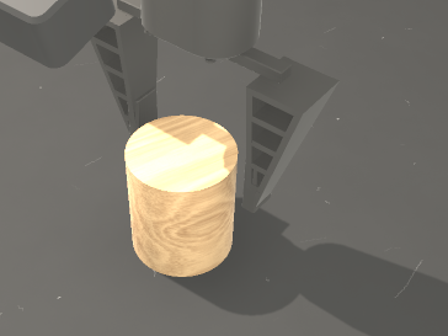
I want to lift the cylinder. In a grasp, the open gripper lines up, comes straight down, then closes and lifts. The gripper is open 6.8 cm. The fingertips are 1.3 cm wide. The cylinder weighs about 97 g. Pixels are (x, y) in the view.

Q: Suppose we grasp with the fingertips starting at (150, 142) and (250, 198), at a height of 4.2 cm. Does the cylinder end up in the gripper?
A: Yes
